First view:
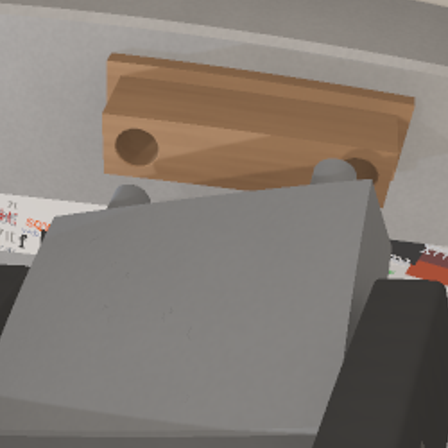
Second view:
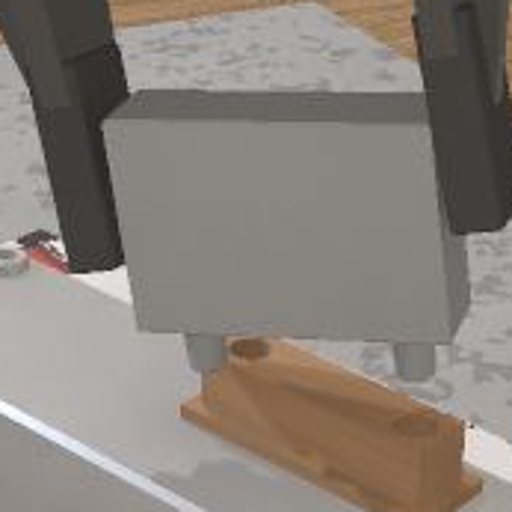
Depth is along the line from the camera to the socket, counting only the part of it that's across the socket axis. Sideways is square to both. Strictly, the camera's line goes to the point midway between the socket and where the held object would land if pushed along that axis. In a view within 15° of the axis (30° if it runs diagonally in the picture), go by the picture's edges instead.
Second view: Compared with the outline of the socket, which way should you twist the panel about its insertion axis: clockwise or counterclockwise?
Twist it clockwise.

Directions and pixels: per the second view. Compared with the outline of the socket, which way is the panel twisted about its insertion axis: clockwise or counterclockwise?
It's twisted counterclockwise.

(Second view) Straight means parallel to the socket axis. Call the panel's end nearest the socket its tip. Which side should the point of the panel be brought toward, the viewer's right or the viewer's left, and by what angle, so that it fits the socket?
The viewer's left, 8.1°

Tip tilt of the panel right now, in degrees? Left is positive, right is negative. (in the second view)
-8.1°

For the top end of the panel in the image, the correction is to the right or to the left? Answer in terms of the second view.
right

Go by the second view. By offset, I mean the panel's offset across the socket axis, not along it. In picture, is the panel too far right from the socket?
No

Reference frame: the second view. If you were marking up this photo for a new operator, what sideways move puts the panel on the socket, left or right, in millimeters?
Right, 2.5 mm
